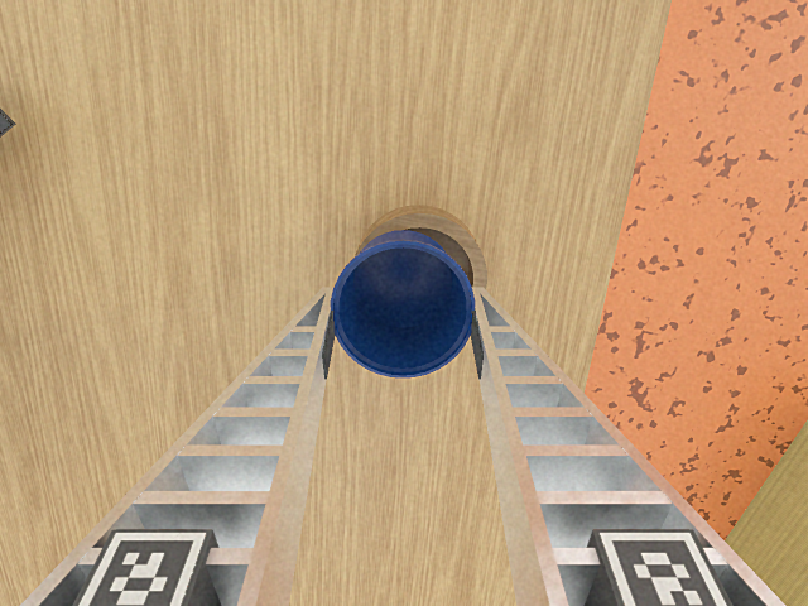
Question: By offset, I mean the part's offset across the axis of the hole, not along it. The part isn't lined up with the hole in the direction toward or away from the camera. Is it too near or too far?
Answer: Too near

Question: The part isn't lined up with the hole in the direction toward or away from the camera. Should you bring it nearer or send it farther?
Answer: Farther

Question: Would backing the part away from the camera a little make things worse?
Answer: No

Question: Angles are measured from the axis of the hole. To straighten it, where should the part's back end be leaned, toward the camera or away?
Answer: It should be leaned away from the camera.

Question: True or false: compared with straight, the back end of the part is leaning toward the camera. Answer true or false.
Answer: true

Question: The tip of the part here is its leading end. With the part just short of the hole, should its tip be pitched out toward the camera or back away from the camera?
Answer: Out toward the camera

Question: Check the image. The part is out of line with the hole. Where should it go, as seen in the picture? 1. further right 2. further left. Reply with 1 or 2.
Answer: 1

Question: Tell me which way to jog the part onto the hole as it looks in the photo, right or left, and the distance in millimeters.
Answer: Right, 6.0 millimeters
